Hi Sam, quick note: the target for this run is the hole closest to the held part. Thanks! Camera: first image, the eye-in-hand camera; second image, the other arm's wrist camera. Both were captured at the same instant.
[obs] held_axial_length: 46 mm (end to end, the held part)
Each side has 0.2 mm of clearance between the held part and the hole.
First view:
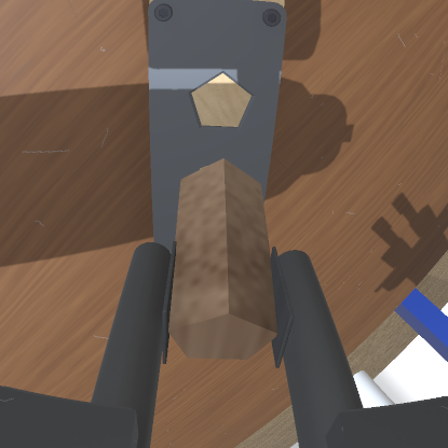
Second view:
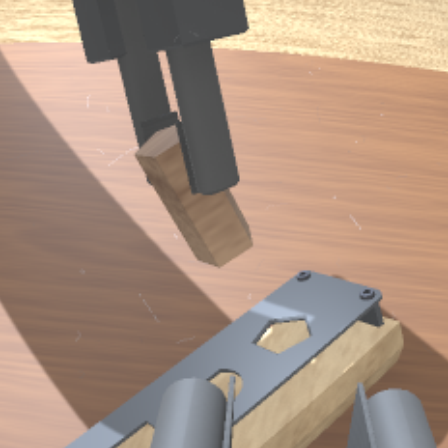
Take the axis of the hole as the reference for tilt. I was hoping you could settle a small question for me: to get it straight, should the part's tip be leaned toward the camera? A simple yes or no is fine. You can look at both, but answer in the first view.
No
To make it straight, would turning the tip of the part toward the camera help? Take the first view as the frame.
No
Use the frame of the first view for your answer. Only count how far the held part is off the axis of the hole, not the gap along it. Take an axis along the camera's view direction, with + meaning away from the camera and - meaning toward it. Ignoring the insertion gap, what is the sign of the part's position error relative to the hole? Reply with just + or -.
+
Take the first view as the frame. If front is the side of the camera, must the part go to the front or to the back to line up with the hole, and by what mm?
To the front, 9.7 mm.
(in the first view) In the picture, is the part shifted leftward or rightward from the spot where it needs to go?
It's shifted leftward.
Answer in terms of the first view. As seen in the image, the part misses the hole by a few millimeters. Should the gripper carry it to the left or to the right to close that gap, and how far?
To the right, 2.2 mm
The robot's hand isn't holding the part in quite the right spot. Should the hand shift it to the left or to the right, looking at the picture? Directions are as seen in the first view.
It should shift it to the right.
